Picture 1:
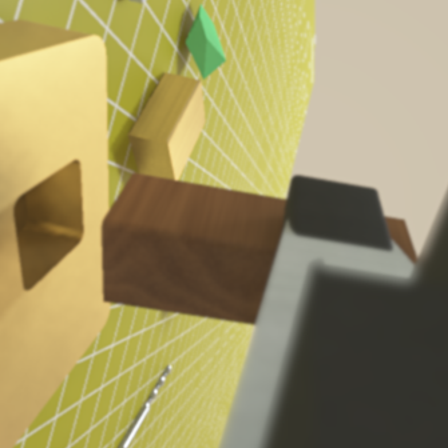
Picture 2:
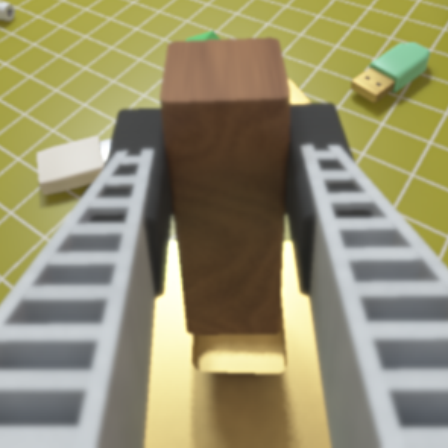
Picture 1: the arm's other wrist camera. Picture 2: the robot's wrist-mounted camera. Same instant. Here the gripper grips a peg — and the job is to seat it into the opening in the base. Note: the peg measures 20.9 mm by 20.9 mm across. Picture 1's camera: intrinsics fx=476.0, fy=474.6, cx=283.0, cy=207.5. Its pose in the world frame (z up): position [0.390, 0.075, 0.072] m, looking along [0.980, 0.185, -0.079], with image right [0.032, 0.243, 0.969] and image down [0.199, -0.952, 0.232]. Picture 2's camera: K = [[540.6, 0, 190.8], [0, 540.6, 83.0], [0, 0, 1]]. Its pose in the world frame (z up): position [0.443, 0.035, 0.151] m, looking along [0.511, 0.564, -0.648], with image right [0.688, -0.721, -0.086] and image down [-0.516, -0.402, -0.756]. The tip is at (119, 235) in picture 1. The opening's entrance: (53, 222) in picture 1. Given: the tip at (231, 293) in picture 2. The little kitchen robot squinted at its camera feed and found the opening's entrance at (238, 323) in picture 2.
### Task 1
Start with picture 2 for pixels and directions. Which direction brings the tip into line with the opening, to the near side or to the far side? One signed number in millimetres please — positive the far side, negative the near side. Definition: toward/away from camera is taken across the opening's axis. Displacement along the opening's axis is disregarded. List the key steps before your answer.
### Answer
Picture 2: tip at (231, 293), opening at (238, 323)
Picture 1: tip at (119, 235), opening at (53, 222)
Let g be the gap along the axis, d the offset away from picture 2's camera, and s the offset to the right in picture 2
s ≈ -1.1 mm
In picture 2 it looks 6.4 mm out along the axis: 0.43 g + 0.9 d + 0.01 s = 6.4
In picture 1 it looks 12.8 mm out along the axis: 0.87 g + 0.36 d + 0.32 s = 12.8
Solving: g = 15.2 mm, d = -0.1 mm
=> 0.1
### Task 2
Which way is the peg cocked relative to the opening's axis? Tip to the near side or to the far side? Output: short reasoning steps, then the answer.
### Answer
If it were straight, the peg would be seen about 28° from end-on
It's seen about 37° from end-on
Its rear end leans 37 - 28 = 9° to the far side, so its tip points to the near side
=> near side
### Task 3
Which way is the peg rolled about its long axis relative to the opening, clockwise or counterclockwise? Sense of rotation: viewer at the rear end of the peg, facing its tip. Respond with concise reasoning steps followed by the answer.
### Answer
Across its tip, its midline runs from (186, 294) to (277, 293)
Matched to the opening, that would run from (186, 292) to (277, 294)
So it's rolled about 2° counterclockwise
=> counterclockwise
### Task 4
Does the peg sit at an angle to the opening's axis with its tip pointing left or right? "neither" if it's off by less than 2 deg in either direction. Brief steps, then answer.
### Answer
Tip at (231, 293)
50 mm back along its center line: (225, 117)
If it were straight, that would be at (220, 146)
The difference has a component of 6.7 px right
At about 5.65 px/mm, that's 6.7 / 5.65 = 1.2 mm
Its rear end leans asin(1.2 / 50) = 1° that way, so its tip points left
=> neither
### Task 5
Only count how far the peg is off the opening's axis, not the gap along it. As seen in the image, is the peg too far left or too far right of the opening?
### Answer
Too far left
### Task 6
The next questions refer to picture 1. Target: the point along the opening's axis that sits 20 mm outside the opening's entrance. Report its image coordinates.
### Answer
(141, 245)
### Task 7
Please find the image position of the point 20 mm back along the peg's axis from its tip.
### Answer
(213, 250)
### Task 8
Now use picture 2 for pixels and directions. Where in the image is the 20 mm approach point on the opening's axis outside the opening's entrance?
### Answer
(235, 282)
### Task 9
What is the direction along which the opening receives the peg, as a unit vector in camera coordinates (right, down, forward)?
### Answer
[0.09, 0.76, 0.65]
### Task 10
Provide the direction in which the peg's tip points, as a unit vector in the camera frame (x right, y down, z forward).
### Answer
[0.06, 0.85, 0.52]
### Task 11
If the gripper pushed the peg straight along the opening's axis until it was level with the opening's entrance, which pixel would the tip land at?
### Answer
(233, 324)
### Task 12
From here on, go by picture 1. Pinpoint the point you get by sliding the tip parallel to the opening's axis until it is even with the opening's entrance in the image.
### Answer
(52, 218)
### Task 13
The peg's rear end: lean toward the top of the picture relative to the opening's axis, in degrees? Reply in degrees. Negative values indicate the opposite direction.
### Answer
5
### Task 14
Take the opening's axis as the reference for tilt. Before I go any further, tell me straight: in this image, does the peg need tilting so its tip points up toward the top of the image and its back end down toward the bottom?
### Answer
Yes
